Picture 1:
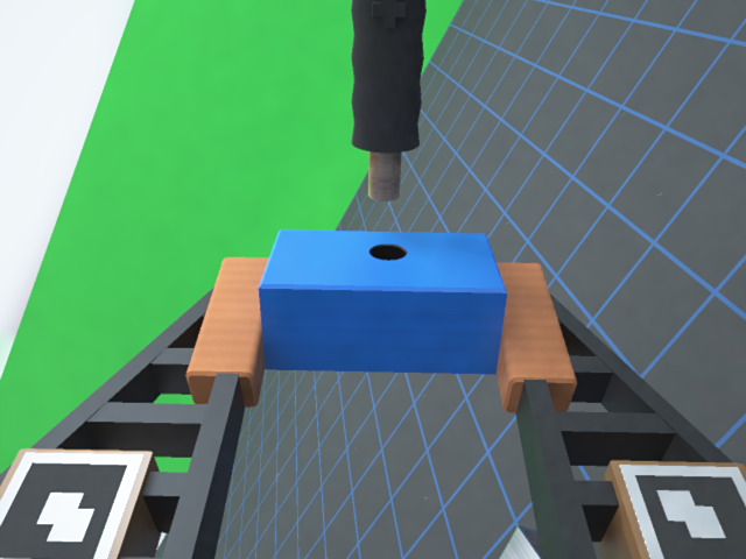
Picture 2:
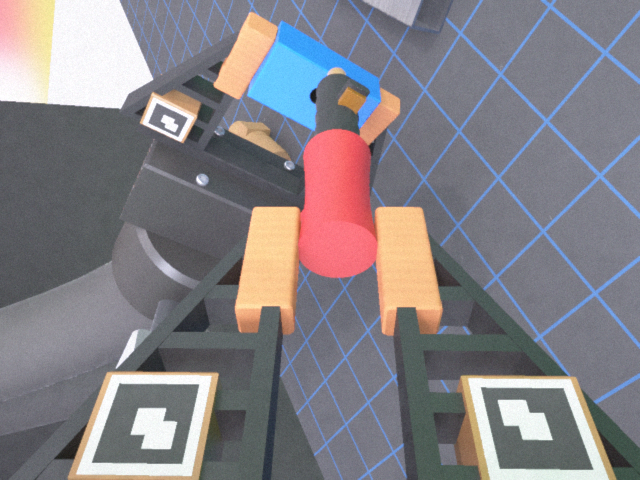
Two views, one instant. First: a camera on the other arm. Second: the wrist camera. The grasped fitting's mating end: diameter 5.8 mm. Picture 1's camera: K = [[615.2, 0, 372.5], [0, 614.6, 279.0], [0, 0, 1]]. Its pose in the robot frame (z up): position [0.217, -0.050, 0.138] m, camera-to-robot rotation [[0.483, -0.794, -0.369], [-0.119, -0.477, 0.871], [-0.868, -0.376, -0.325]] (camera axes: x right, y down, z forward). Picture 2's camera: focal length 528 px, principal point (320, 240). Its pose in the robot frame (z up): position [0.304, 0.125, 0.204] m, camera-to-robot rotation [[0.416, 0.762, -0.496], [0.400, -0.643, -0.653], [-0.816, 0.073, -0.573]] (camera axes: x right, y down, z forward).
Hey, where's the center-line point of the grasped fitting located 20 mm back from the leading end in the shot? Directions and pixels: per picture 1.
(386, 83)

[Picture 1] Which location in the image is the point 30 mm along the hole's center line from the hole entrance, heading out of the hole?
(393, 68)

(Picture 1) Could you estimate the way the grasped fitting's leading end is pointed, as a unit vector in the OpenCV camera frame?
[-0.01, 0.88, 0.48]

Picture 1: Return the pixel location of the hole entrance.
(388, 251)

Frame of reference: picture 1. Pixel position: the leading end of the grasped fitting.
(384, 196)

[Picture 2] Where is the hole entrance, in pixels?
(319, 96)

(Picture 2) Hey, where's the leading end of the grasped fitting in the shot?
(336, 75)

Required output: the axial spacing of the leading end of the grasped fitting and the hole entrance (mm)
5.7

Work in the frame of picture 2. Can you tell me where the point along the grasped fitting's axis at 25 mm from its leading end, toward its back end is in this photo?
(336, 121)

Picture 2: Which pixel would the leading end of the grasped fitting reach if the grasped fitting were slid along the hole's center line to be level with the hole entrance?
(336, 66)

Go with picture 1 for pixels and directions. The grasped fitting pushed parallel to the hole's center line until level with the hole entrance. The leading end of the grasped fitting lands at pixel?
(383, 224)

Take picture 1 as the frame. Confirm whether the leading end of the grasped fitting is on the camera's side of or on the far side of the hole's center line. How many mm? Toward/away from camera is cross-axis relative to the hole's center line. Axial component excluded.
11.5 mm to the far side

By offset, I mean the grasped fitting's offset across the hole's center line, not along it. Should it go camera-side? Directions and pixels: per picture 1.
Yes.

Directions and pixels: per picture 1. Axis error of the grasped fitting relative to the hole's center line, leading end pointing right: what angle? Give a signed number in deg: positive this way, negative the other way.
0

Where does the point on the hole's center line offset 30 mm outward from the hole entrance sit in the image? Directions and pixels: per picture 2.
(317, 150)

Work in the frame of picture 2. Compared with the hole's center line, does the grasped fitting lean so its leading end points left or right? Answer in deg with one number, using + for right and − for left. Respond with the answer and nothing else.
0
